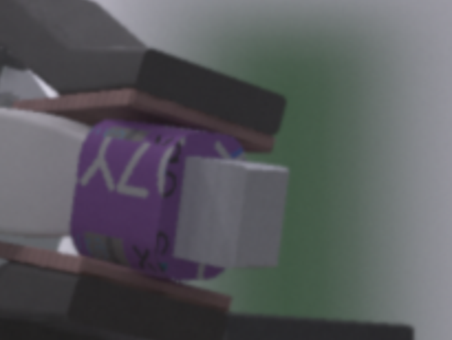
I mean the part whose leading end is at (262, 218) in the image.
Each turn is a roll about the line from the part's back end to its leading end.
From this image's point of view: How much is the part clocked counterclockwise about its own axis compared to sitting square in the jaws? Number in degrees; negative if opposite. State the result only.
+12

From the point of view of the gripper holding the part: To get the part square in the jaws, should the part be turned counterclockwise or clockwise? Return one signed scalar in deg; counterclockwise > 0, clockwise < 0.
+12

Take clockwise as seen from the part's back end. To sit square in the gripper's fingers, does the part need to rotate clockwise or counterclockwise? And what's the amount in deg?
12° counterclockwise
